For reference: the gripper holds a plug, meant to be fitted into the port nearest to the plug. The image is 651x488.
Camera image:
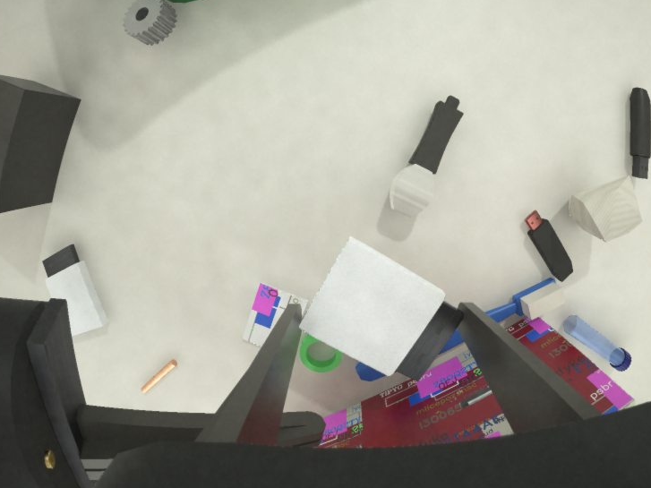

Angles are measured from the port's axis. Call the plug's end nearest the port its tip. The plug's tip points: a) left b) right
b

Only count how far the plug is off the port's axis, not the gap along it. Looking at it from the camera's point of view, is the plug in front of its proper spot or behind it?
front

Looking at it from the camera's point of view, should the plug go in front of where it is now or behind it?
behind

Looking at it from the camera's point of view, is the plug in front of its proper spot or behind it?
front

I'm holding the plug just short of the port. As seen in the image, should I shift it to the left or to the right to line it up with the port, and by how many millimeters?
To the right, 12.6 mm

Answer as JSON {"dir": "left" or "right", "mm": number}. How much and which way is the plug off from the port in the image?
{"dir": "left", "mm": 12.6}

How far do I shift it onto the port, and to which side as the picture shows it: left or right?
12.6 mm to the right

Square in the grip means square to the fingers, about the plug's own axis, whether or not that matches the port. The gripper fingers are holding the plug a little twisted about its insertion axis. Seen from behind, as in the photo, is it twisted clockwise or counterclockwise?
Clockwise

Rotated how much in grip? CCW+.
-3°

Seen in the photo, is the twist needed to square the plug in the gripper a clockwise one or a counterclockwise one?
It's a counterclockwise twist.

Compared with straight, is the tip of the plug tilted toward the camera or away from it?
The tip is tilted 2° toward the camera.

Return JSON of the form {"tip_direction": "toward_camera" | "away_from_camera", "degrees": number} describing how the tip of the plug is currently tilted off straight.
{"tip_direction": "toward_camera", "degrees": 2}

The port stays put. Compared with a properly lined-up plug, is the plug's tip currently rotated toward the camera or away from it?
The tip is rotated 2° toward the camera.
